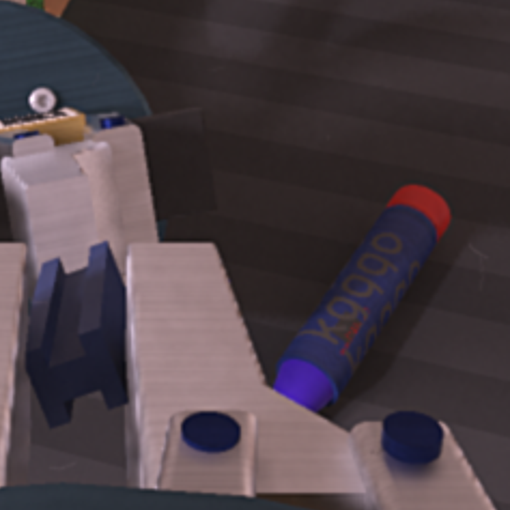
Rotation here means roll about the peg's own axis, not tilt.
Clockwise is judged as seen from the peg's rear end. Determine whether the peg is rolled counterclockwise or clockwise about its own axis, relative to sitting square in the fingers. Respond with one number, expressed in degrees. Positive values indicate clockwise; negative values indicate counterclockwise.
-21
